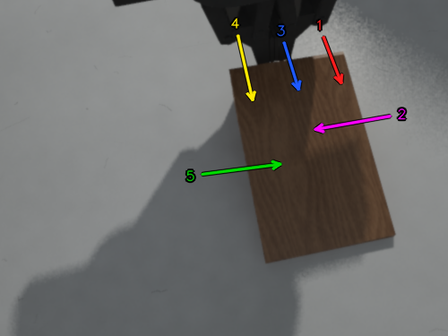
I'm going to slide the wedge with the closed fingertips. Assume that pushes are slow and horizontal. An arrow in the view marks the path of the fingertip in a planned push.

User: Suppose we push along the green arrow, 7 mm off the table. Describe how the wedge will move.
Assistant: It slides, and turns counterclockwise by about 10° (seen from above).

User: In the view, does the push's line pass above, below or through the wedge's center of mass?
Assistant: Below it

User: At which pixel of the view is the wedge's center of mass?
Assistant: [300, 132]

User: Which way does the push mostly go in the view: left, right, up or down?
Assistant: right
